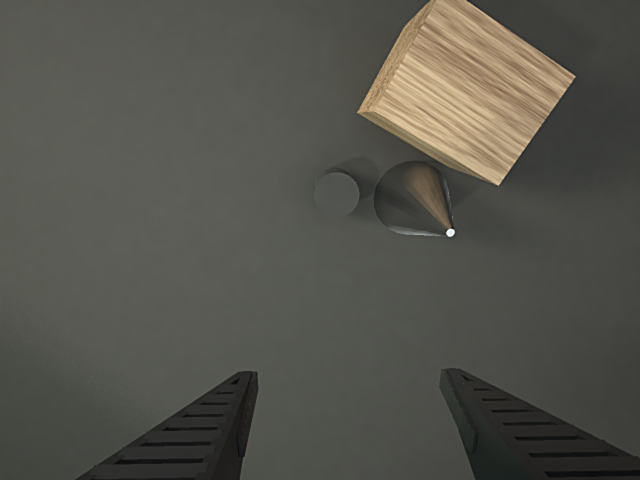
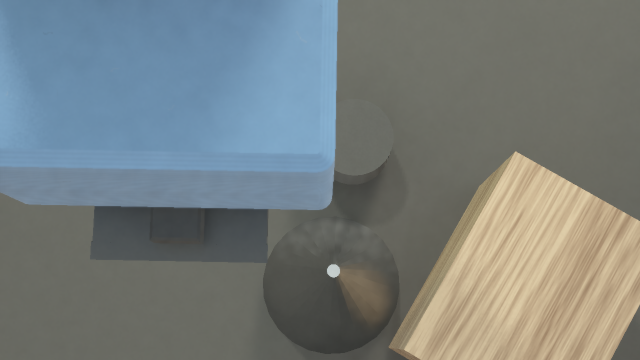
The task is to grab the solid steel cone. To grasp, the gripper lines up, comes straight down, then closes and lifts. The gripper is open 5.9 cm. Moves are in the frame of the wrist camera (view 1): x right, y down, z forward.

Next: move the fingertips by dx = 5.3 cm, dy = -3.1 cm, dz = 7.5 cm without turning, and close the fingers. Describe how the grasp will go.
The fingers miss it, and close on air.
